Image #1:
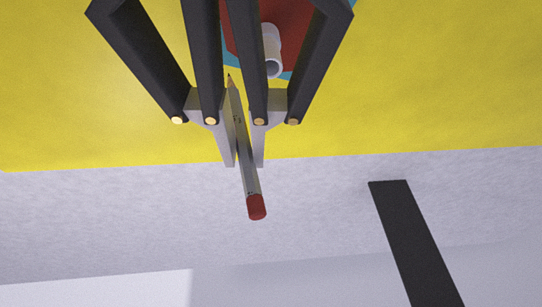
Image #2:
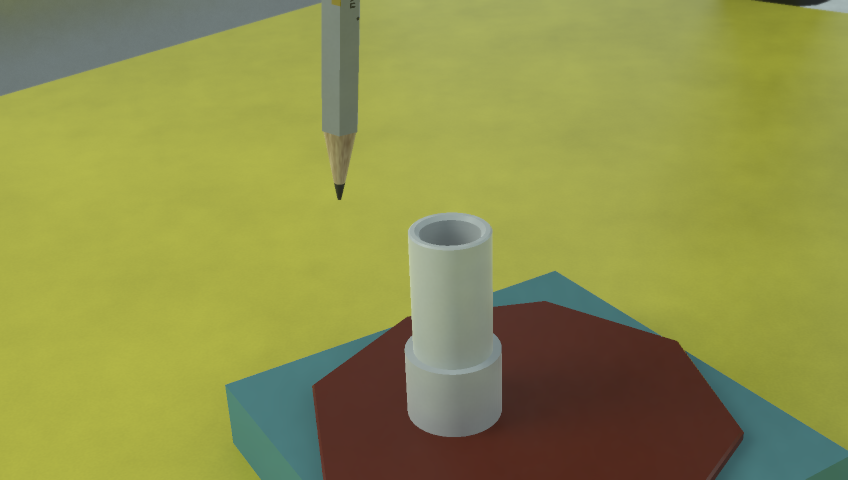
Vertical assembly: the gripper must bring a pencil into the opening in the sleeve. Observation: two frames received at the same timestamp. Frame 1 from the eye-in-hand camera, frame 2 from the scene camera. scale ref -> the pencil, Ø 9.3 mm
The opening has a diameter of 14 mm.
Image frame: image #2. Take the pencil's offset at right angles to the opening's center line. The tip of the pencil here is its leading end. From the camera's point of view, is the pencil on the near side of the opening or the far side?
The far side.

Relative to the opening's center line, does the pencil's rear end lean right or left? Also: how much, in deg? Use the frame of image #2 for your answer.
Right, 5°

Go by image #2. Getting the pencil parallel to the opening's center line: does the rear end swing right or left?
Left

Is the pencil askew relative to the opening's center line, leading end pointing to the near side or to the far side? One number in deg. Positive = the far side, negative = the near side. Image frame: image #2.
8

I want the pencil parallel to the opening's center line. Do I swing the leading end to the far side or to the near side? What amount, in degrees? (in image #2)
Near side, 8°

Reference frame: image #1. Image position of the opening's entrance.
(270, 69)

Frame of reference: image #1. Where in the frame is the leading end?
(228, 73)

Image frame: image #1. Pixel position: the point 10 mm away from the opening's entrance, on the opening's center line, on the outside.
(271, 77)

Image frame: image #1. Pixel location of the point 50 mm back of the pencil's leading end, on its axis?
(238, 123)

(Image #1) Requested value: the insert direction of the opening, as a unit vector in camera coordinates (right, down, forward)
[-0.09, -0.80, 0.60]

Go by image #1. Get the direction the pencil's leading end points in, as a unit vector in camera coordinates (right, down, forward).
[-0.23, -0.81, 0.54]

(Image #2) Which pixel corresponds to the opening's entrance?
(450, 229)

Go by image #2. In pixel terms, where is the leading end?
(339, 199)

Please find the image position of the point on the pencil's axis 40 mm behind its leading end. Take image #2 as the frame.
(340, 42)

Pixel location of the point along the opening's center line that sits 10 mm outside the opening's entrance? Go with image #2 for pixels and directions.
(448, 188)

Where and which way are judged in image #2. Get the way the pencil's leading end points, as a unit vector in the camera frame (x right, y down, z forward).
[-0.05, 0.83, 0.55]

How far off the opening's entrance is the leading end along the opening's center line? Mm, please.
0.2 mm

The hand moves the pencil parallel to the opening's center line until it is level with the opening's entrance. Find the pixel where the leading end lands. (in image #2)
(339, 200)

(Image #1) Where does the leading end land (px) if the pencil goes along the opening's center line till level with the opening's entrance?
(228, 73)
